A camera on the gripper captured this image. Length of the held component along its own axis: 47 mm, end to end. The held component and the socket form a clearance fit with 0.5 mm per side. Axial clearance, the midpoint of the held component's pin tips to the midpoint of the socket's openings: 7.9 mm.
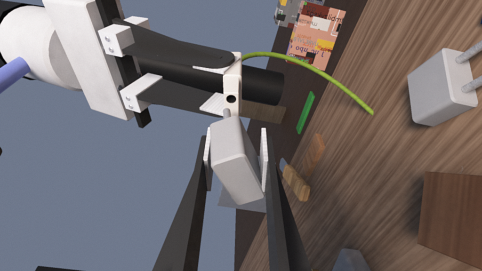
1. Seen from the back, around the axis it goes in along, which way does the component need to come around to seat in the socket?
Clockwise

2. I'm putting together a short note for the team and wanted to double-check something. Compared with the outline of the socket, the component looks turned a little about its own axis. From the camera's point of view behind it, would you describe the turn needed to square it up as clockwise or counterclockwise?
Clockwise

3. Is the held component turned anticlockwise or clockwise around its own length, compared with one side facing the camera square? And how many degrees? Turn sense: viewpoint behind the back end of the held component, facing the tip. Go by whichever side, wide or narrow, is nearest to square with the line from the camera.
15 deg anticlockwise

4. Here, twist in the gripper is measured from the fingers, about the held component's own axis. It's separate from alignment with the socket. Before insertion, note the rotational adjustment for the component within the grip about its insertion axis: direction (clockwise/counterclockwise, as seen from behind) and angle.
Clockwise, 20°

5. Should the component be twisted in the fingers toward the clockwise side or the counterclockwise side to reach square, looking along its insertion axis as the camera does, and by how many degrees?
the clockwise side, 20 degrees

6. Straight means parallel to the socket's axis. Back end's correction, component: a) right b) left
b

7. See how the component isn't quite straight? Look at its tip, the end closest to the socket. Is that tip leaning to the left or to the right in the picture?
Left

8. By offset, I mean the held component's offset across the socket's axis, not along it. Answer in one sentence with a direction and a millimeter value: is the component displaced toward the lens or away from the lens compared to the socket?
It is displaced 1.7 mm away from the lens.

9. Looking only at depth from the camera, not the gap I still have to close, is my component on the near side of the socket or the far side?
It's on the far side.

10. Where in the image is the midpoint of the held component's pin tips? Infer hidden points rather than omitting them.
(232, 122)

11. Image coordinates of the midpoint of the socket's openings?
(231, 111)

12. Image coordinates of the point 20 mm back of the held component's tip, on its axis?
(235, 144)

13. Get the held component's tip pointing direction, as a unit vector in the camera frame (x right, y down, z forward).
[-0.10, -0.66, 0.74]

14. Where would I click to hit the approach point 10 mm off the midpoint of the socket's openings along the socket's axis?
(230, 121)

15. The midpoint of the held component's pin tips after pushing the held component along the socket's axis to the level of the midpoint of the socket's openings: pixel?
(232, 114)

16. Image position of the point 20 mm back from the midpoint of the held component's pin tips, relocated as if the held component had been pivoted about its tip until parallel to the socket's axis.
(230, 144)
